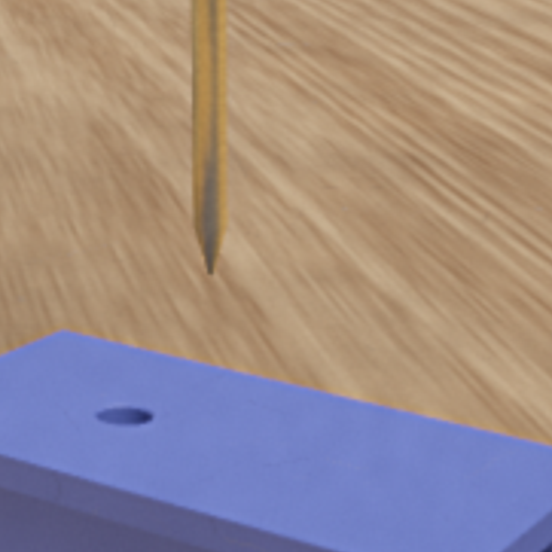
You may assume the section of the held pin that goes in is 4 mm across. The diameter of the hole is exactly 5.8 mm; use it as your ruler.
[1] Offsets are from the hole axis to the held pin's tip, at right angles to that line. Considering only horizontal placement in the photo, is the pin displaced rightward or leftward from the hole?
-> It's displaced rightward.

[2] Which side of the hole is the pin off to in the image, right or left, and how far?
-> Right, 8.9 mm

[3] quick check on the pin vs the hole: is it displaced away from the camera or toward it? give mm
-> away from the camera, 28.3 mm

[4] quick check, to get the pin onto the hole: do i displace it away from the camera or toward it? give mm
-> toward the camera, 28.3 mm

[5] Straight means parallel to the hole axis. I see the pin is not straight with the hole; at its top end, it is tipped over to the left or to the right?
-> It is tipped to the left.
